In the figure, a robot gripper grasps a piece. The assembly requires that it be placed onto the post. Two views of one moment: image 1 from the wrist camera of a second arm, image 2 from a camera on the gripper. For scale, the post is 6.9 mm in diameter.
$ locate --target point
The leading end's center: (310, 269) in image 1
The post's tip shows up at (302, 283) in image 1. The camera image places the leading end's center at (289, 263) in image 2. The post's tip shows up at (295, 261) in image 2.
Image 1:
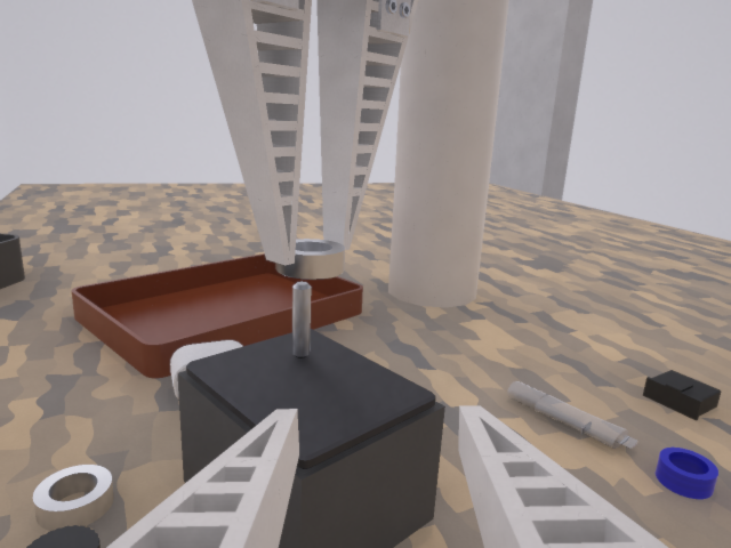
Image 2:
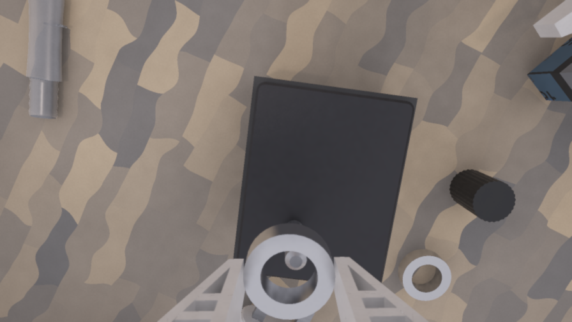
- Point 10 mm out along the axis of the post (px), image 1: (302, 257)
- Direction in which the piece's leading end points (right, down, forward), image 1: [-0.06, 0.96, 0.28]
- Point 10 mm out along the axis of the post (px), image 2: (296, 277)
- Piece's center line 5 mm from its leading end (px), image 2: (289, 271)
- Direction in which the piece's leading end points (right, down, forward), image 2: [0.01, -0.19, 0.98]
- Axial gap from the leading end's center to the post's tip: 5 mm
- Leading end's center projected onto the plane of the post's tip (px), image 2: (288, 255)
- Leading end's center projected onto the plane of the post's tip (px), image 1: (310, 283)
